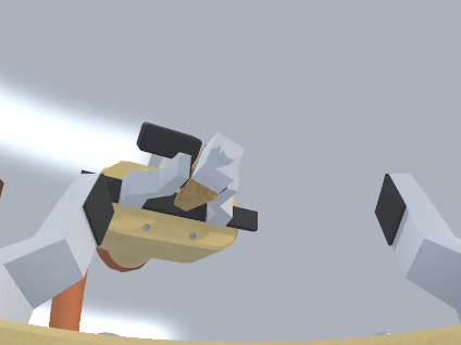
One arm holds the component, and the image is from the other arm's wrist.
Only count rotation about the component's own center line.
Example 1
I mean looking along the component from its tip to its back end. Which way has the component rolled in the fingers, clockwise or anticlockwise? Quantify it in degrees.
Clockwise, 17 degrees
